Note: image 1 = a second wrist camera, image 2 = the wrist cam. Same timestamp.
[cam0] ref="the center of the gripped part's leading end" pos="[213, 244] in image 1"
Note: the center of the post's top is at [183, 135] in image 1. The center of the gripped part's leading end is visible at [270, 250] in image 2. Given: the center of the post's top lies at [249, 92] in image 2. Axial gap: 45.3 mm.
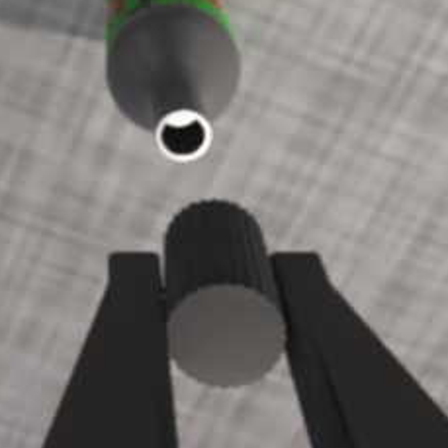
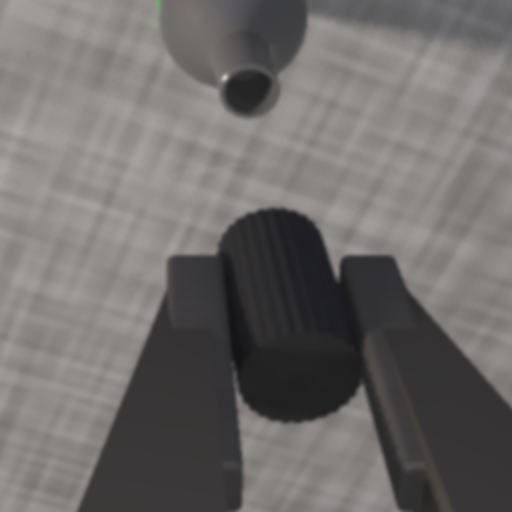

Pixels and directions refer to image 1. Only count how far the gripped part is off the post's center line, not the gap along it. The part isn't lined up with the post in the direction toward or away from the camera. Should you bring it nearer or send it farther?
Farther
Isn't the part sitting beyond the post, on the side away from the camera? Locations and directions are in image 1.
No
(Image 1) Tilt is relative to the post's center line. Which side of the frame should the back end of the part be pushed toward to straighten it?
Right
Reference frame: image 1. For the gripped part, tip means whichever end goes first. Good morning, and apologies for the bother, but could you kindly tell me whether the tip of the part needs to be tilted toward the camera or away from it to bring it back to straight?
Toward
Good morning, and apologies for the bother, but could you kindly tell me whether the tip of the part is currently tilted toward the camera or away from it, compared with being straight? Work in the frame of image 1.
Away
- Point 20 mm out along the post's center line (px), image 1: [190, 183]
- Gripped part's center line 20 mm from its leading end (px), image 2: [294, 353]
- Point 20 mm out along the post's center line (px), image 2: [261, 145]
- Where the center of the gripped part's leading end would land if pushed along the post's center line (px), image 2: [241, 107]
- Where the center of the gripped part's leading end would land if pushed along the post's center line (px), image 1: [191, 122]
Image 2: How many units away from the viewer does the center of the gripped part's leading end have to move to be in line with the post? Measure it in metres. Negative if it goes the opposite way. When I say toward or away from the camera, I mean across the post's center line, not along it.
-0.0028
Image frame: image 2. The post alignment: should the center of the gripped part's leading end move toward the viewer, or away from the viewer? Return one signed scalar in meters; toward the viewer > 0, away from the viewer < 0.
0.0028
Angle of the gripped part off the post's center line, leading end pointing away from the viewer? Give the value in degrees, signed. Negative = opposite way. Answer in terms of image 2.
-4
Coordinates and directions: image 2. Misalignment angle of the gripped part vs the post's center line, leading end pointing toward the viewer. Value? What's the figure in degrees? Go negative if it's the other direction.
4
